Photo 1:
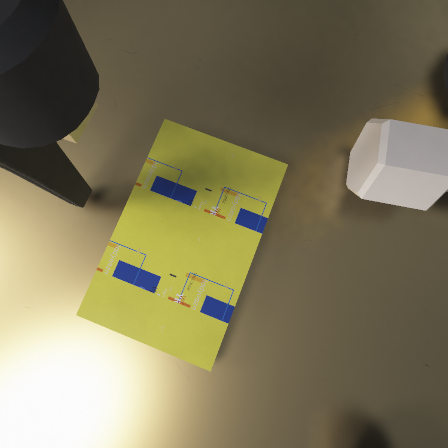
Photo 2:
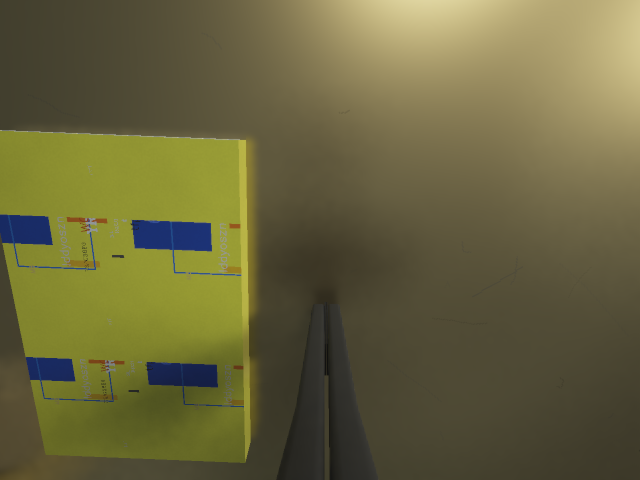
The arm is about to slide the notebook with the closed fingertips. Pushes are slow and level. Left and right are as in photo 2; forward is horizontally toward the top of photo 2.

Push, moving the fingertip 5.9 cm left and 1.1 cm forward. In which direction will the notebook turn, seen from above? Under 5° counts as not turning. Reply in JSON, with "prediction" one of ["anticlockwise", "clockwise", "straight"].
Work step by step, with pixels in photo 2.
The push goes from (326, 316) to (187, 291).
In photo 2, it goes mostly left.
The center of mass is at (137, 311).
The push's line passes above the center of mass.
Pushing left, above the center of mass, turns it counterclockwise.
Answer: {"prediction": "anticlockwise"}
